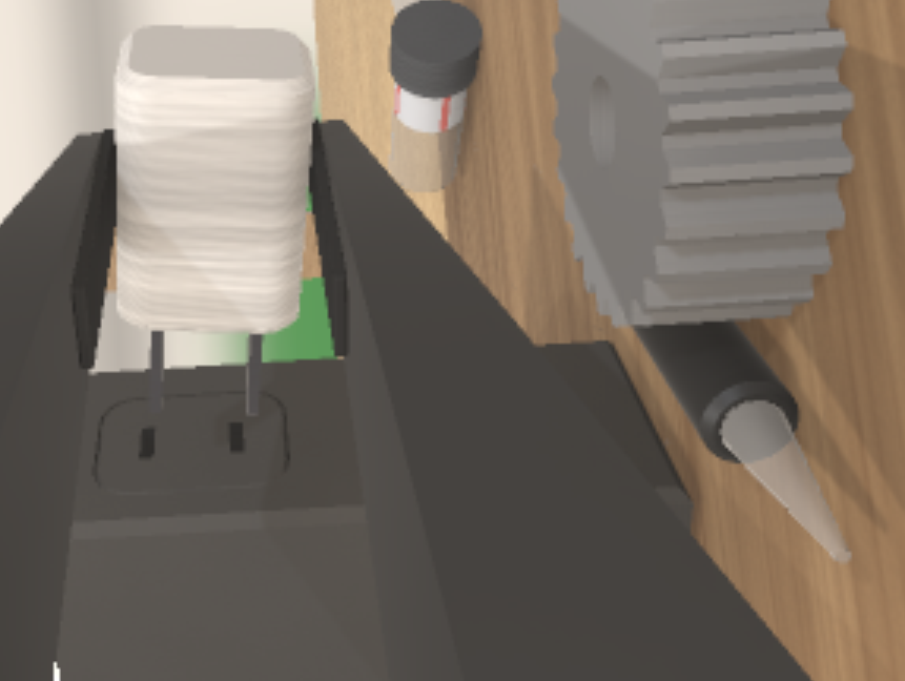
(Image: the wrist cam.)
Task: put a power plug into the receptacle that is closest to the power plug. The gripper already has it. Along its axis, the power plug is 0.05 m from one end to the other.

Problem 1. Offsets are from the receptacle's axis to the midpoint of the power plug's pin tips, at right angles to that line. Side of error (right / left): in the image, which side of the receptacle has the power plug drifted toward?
Right
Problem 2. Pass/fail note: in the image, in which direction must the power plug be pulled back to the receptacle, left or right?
Left
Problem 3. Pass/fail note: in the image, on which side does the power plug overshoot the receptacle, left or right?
Right
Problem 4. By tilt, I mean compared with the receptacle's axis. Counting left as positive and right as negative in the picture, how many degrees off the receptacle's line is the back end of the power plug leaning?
-6°
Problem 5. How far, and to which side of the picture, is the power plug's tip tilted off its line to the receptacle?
6° to the left
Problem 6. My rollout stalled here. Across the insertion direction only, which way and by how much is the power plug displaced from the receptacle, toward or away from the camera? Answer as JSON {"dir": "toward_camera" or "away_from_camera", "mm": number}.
{"dir": "toward_camera", "mm": 6.5}
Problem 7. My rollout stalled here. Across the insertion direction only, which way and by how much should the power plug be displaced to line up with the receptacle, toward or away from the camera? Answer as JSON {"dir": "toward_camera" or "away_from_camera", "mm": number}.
{"dir": "away_from_camera", "mm": 6.5}
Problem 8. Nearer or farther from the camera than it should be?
nearer
